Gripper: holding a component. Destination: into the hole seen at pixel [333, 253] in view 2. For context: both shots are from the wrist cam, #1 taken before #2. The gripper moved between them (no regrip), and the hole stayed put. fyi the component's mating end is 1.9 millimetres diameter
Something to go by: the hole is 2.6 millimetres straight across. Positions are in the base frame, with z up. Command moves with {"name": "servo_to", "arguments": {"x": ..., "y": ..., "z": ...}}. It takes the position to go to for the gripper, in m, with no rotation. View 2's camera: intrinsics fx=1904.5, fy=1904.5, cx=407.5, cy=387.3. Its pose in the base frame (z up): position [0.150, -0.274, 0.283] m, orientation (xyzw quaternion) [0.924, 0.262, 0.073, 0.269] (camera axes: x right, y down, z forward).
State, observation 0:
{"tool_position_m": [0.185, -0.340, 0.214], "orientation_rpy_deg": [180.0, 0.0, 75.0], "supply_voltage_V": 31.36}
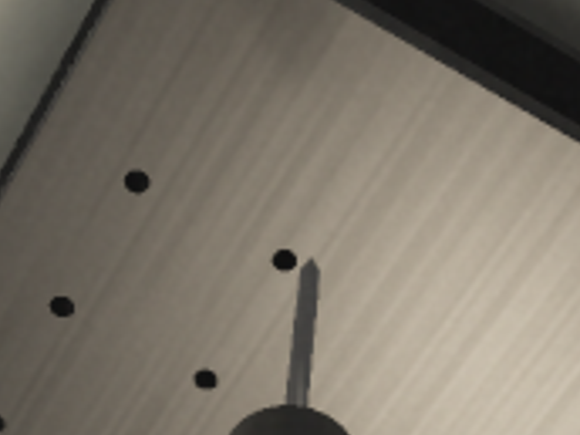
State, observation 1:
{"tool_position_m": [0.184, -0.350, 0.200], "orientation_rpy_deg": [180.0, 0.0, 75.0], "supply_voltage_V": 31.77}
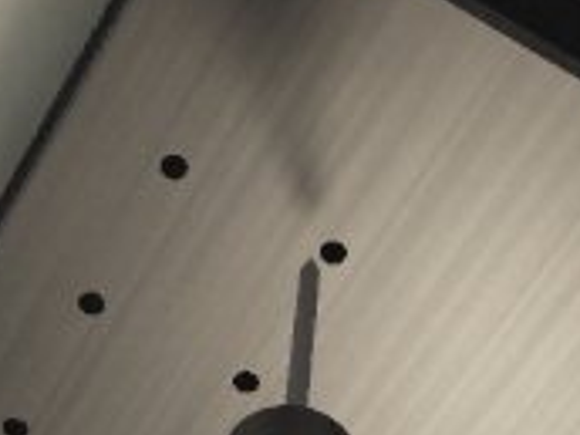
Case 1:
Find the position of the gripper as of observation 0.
[0.185, -0.340, 0.214]
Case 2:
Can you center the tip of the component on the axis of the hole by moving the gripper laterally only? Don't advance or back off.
{"name": "servo_to", "arguments": {"x": 0.186, "y": -0.350, "z": 0.200}}
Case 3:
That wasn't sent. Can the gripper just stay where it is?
{"name": "servo_to", "arguments": {"x": 0.184, "y": -0.350, "z": 0.200}}
